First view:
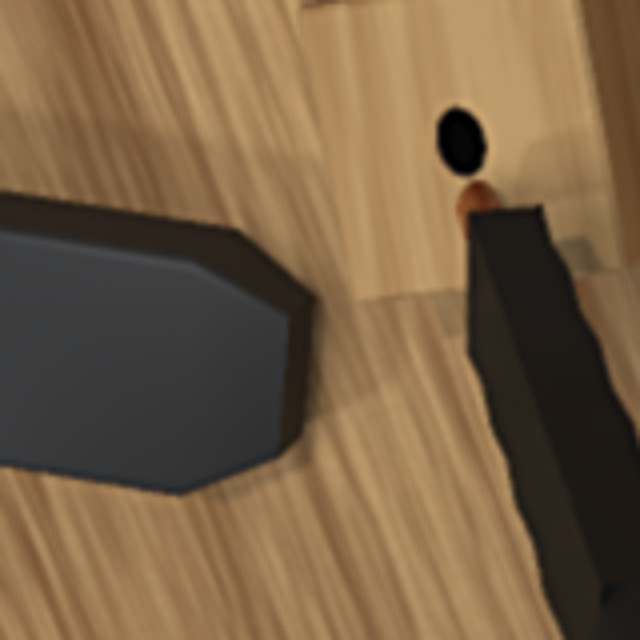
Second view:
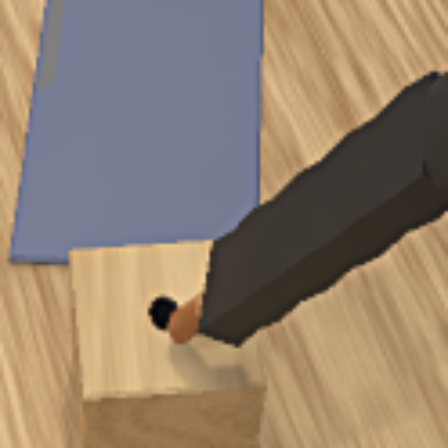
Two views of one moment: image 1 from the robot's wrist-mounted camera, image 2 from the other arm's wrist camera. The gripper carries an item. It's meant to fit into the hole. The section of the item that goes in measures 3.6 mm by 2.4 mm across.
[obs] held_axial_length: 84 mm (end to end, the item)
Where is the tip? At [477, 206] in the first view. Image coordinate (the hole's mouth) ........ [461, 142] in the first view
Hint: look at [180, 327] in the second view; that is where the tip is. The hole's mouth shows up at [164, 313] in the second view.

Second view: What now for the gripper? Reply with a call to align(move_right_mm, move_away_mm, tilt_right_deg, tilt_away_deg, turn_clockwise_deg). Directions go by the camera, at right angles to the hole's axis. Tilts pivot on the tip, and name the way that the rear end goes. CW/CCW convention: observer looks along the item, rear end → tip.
align(-1.5, 3.2, -25, 15, -12)
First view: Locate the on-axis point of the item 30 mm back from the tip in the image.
[589, 514]
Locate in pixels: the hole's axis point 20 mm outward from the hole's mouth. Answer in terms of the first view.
[343, 233]
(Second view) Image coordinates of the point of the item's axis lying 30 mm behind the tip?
[364, 193]
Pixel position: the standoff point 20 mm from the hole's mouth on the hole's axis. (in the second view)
[174, 163]
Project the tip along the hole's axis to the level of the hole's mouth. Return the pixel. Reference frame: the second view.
[179, 341]
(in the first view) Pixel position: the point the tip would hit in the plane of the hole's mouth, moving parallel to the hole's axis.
[487, 196]
